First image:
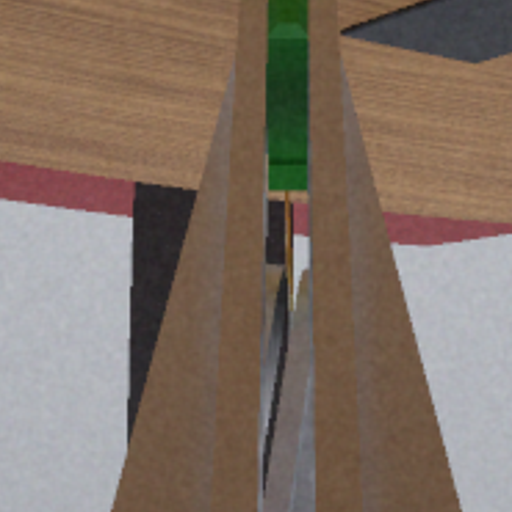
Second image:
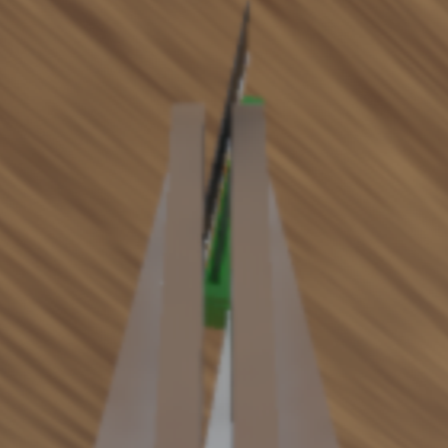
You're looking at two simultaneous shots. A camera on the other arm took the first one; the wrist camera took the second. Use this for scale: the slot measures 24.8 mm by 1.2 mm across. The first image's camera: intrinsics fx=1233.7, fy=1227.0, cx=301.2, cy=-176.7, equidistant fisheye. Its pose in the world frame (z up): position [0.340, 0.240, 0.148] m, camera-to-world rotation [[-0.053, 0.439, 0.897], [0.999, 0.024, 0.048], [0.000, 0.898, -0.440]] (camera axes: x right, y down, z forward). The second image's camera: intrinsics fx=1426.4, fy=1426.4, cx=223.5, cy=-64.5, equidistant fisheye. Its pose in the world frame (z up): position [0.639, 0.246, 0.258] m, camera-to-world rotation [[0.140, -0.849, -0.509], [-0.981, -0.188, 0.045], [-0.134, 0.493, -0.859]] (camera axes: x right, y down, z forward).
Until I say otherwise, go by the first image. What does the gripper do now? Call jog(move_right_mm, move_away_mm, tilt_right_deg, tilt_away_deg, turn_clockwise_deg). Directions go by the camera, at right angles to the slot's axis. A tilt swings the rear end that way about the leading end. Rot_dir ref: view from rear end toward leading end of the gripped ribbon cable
jog(-0.2, 3.0, 0, 0, -2)
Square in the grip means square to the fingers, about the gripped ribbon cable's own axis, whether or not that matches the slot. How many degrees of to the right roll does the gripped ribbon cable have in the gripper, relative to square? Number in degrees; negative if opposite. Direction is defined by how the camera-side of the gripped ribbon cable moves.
11
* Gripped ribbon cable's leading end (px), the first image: (288, 233)
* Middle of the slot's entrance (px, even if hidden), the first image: (287, 118)
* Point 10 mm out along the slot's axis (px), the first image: (287, 167)
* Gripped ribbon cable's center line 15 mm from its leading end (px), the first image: (288, 294)
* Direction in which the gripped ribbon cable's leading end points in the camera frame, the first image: [0.01, -0.87, -0.49]
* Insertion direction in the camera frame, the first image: [0.01, -0.87, -0.49]
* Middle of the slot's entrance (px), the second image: (229, 194)
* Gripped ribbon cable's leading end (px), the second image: (224, 172)
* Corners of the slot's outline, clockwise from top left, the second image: (239, 108), (248, 109), (218, 282), (209, 281)
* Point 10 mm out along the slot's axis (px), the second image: (229, 174)
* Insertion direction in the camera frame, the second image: [-0.01, 0.43, 0.91]
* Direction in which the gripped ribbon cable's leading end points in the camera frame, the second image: [-0.01, 0.43, 0.91]
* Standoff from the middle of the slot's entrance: 21.5 mm
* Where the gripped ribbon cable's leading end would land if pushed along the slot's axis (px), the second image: (223, 215)
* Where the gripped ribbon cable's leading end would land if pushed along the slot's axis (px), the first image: (289, 133)
